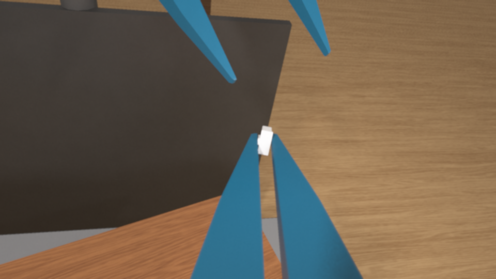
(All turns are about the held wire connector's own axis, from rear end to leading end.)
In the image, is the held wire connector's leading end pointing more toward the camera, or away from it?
away
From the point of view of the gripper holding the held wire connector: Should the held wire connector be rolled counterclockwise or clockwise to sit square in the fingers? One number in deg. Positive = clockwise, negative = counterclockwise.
-11
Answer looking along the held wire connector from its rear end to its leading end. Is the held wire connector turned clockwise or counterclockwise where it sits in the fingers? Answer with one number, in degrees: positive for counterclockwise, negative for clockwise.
-11
